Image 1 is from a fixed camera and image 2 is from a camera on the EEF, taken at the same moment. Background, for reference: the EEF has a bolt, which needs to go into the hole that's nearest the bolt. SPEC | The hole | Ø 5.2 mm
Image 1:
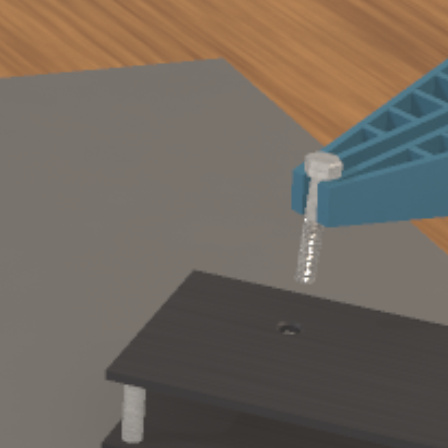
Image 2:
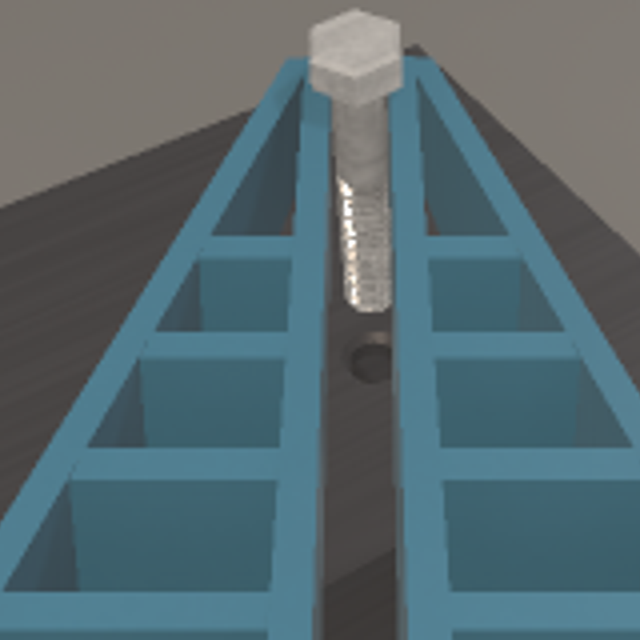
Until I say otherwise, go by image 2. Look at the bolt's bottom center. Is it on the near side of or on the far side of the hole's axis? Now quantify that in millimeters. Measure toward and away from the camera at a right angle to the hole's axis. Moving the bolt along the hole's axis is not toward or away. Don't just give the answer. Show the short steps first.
Image 2: bottom at [371, 293], hole at [374, 357]
Image 1: bottom at [304, 279], hole at [289, 327]
Let g be the gap along the axis, d the offset away from image 2's camera, and s the offset to the right in image 2
s ≈ -0.1 mm
In image 2 it looks 5.6 mm out along the axis: 0.68 g + 0.73 d = 5.6
In image 1 it looks 11.6 mm out along the axis: 0.9 g - 0.31 d + 0.32 s = 11.6
Solving: g = 11.8 mm, d = -3.3 mm
Final answer: near side, 3.3 mm

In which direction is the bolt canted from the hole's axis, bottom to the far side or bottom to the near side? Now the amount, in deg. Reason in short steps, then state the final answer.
If it were straight, the bolt would be seen about 45° from end-on
It's seen about 42° from end-on
Its top leans 45 - 42 = 3° to the near side, so its bottom points to the far side
Final answer: far side, 3 deg
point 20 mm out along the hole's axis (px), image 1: [297, 250]
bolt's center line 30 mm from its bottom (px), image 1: [324, 160]
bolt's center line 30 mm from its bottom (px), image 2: [354, 44]
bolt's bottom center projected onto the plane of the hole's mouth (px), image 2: [373, 384]
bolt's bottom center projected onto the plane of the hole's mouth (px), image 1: [300, 324]
